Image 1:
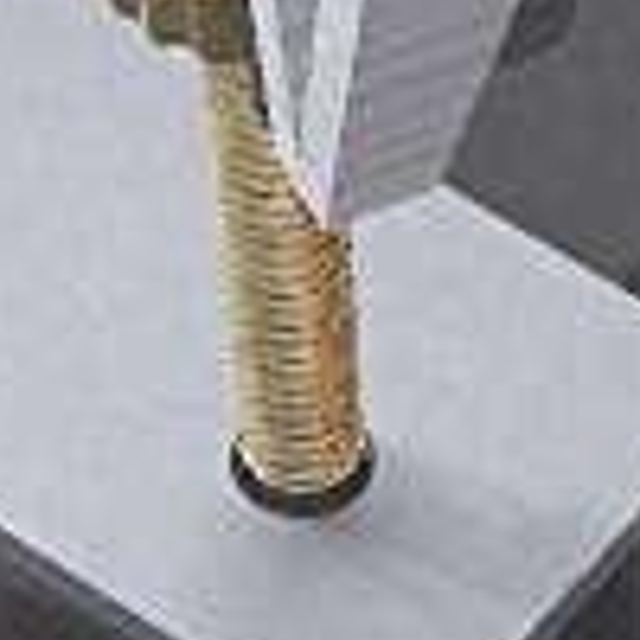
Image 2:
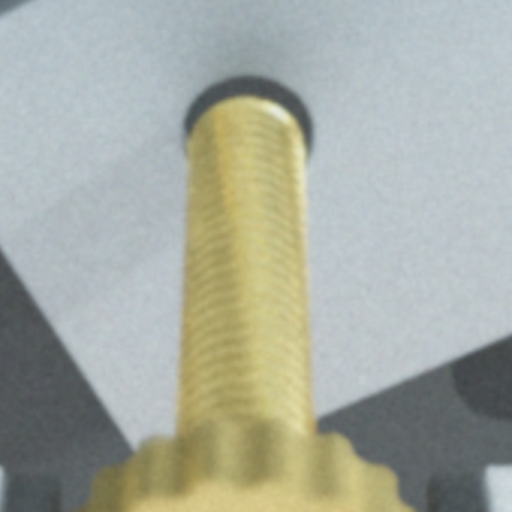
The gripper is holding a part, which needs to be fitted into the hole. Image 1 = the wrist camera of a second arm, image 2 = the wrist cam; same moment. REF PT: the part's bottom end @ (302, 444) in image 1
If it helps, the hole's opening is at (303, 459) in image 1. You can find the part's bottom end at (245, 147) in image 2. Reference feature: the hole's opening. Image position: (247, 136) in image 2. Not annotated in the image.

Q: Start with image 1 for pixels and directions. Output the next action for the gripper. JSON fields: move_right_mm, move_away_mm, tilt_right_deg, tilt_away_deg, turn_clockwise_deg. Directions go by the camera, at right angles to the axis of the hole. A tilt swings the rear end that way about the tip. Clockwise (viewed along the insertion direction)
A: {"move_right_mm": 0.0, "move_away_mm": 0.1, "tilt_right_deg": 0, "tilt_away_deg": 0, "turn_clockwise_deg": 0}
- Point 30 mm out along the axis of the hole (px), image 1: (266, 28)
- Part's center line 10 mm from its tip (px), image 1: (291, 311)
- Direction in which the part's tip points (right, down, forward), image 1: [0.00, 0.48, 0.88]
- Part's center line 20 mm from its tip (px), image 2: (245, 362)
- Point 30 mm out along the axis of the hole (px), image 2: (248, 479)
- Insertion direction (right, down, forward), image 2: [0.00, -0.53, 0.85]
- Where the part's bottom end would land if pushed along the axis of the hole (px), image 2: (245, 136)
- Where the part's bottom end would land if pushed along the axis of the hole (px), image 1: (304, 460)
